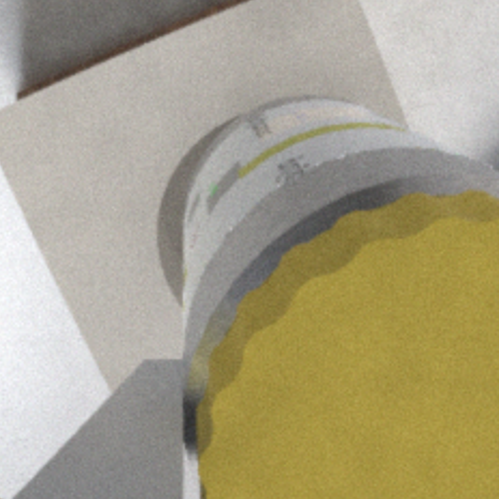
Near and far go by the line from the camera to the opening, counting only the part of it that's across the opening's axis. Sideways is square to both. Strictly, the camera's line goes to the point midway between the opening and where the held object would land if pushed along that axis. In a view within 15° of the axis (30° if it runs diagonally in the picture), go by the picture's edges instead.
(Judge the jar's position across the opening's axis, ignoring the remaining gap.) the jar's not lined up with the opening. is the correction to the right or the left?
to the left
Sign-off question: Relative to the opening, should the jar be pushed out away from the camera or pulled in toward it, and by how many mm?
Out away from the camera, 4 mm
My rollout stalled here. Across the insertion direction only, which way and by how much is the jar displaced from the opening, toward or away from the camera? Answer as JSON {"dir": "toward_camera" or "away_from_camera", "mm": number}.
{"dir": "toward_camera", "mm": 4}
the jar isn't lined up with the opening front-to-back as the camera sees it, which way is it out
forward, toward the camera
